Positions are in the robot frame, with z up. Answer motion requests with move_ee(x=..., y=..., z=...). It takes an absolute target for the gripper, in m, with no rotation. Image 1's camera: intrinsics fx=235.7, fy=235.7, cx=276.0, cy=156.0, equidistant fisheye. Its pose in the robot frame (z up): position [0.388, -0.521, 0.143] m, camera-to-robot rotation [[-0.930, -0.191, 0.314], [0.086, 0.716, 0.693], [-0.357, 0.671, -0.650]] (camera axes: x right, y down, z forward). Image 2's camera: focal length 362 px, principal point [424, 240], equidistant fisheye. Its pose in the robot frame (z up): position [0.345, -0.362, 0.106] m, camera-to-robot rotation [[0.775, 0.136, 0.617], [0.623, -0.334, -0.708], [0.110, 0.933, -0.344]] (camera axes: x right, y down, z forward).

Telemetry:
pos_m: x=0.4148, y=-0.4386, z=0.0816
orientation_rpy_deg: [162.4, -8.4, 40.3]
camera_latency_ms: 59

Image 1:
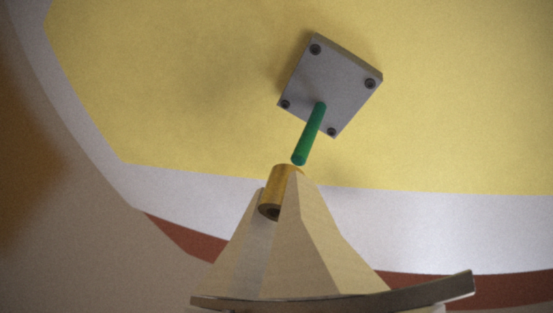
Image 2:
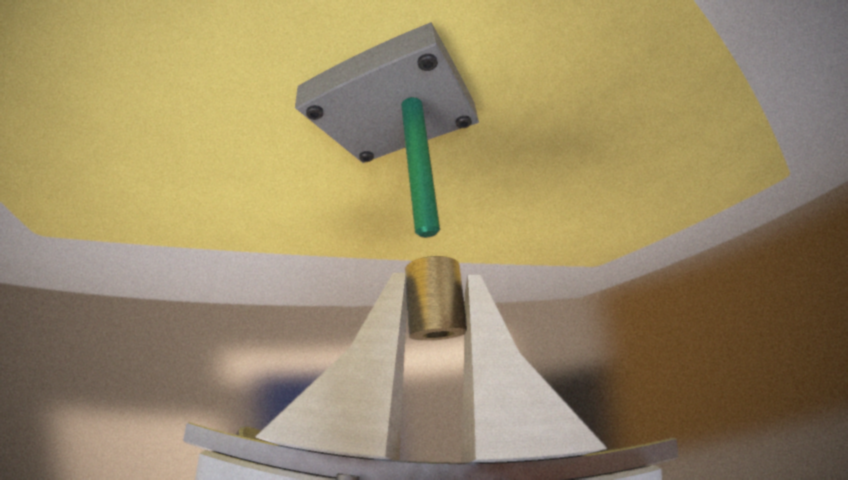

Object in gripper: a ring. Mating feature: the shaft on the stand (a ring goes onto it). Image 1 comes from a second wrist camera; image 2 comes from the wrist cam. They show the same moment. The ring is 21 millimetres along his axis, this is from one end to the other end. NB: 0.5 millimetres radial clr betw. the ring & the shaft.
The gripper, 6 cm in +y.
move_ee(x=0.4148, y=-0.3786, z=0.0816)

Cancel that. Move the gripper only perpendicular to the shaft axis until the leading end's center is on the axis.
move_ee(x=0.4137, y=-0.4375, z=0.0816)
